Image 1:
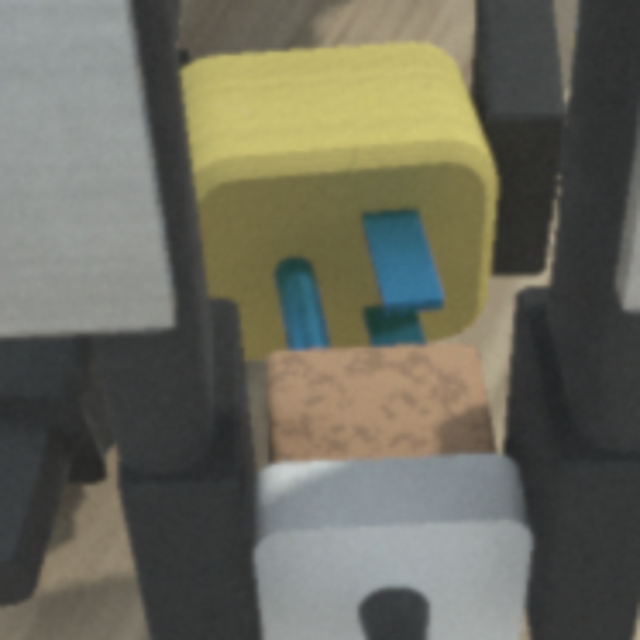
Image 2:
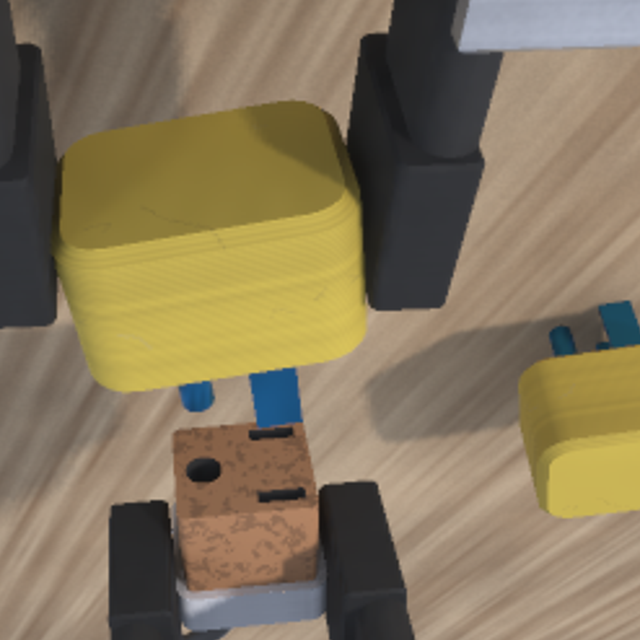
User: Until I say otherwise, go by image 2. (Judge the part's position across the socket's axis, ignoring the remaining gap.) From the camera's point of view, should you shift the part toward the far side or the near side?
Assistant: The near side
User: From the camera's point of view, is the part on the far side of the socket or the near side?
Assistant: The far side
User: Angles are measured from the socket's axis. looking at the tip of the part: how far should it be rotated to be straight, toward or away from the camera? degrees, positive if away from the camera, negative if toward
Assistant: -4°
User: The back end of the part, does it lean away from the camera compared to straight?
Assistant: No
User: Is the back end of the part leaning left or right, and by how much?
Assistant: Left, 5°
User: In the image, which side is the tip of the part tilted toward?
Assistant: Right
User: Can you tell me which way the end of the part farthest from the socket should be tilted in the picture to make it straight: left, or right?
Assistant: Right
